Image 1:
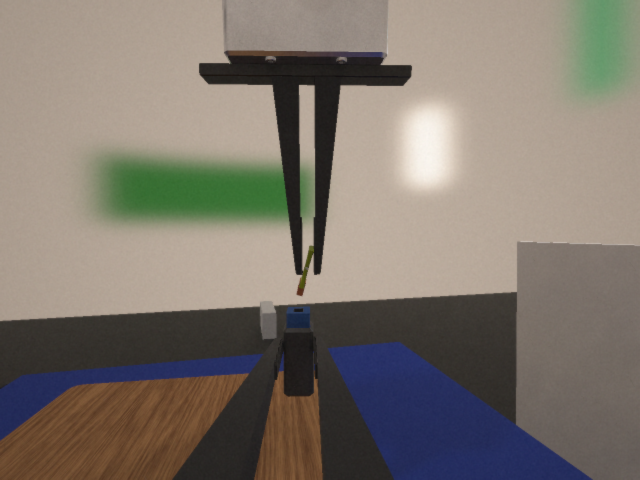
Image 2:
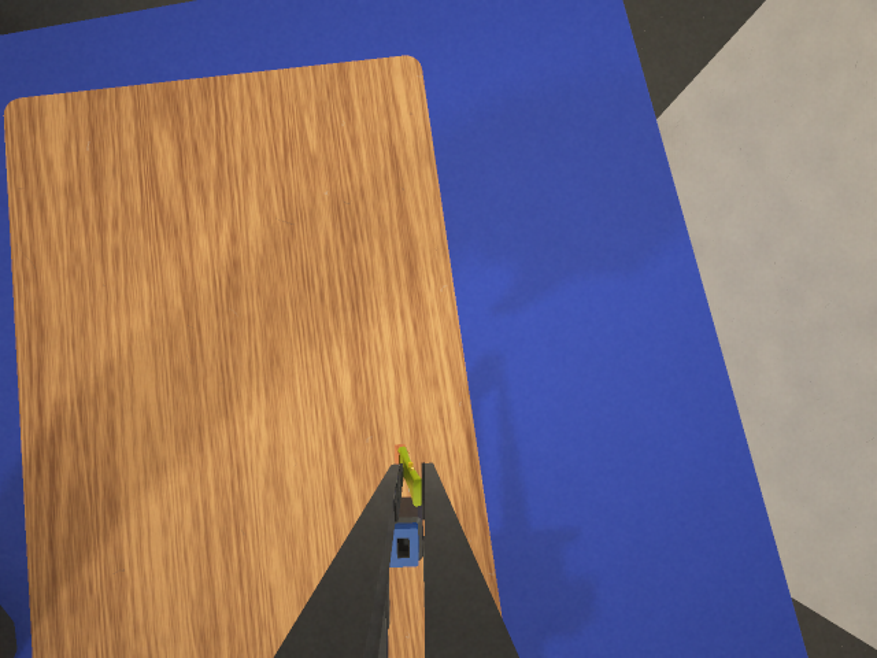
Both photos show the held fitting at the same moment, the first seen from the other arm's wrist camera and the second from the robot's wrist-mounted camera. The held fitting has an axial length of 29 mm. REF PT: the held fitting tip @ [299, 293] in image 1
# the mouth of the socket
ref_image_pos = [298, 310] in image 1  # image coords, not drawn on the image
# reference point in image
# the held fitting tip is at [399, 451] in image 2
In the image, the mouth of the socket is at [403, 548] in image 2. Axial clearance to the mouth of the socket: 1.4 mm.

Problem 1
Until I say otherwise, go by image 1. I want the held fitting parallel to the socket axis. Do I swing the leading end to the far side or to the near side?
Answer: Near side

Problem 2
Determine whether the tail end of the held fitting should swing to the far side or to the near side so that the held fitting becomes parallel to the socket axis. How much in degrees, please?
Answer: Far side, 17°

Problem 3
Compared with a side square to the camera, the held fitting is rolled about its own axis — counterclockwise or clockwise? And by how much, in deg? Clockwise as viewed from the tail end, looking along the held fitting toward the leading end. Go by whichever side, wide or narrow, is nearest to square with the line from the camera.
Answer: Unclear from this view: probably between 4° clockwise and 40° counterclockwise. A closer look or another angle would help.

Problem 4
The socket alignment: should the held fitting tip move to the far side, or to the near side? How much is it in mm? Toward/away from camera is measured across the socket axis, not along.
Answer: Near side, 34.6 mm

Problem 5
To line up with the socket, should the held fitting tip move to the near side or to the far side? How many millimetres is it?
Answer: Near side, 34.6 mm

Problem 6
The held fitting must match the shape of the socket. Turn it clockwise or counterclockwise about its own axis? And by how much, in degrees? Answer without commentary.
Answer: 0°

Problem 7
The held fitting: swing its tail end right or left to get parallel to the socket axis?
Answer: Left

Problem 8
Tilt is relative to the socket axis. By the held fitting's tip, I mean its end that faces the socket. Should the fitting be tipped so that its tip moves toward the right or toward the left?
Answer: Its tip should move toward the right.
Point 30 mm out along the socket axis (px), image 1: [298, 246]
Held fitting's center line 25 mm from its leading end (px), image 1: [310, 254]
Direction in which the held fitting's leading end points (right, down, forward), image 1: [-0.25, 0.92, 0.29]
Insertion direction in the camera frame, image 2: [-0.03, 0.10, 0.99]
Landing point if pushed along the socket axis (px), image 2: [399, 451]
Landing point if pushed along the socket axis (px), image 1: [299, 295]

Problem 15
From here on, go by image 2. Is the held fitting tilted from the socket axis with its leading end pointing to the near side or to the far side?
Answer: Near side

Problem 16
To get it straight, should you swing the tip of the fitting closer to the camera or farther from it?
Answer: farther

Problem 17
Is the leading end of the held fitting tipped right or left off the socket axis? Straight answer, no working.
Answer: Left
